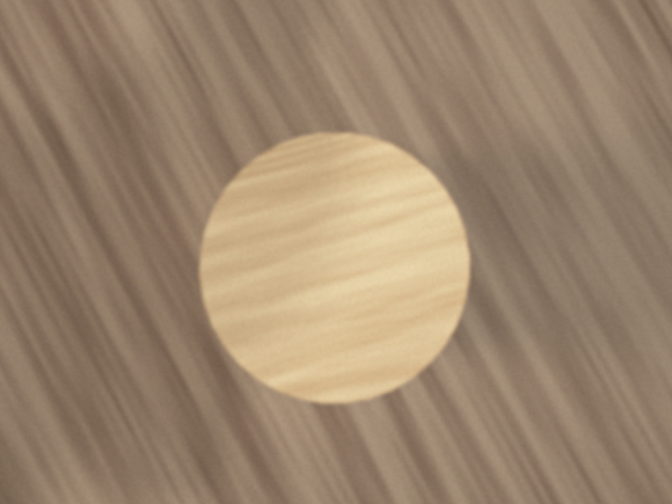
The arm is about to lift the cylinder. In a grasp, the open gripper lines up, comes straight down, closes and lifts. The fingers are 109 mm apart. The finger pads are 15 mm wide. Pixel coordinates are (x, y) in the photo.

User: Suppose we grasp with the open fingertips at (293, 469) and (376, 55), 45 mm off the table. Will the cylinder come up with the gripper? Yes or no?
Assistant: Yes
